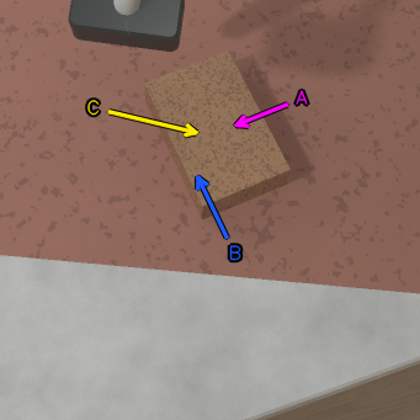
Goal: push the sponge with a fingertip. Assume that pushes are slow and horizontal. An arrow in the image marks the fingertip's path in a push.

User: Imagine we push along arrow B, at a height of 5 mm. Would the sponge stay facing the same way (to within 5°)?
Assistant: No.

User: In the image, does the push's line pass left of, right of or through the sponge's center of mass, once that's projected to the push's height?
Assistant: Left of it

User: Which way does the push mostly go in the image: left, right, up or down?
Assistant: up

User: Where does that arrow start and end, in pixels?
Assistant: From (226, 237) to (198, 177)
